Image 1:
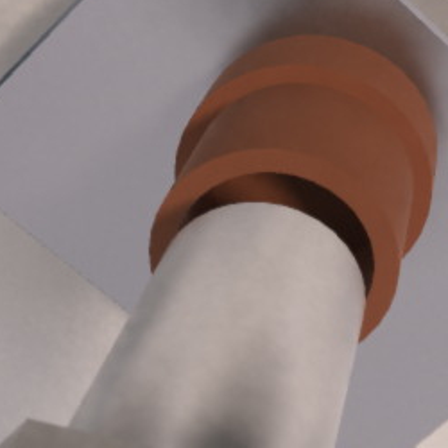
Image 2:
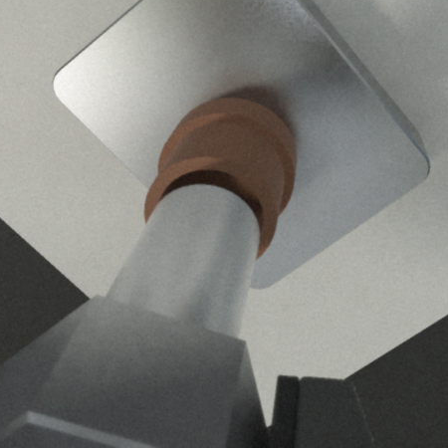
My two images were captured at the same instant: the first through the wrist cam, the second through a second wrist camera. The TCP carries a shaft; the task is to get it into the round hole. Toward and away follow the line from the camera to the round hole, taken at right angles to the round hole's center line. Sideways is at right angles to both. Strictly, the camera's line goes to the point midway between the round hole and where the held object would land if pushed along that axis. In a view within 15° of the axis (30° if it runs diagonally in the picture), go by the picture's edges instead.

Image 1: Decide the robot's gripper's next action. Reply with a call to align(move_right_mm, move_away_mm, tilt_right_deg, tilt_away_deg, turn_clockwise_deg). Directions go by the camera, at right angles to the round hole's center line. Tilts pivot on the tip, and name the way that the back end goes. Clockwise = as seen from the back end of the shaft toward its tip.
align(0.0, -0.1, 0, 0, 0)
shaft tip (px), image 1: (261, 294)
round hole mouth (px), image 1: (274, 262)
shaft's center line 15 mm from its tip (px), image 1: (219, 406)
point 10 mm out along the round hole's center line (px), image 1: (250, 325)
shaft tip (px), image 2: (204, 233)
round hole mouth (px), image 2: (210, 217)
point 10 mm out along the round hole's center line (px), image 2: (197, 250)
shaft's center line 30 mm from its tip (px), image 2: (151, 374)
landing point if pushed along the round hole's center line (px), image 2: (211, 217)
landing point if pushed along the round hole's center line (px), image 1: (273, 262)
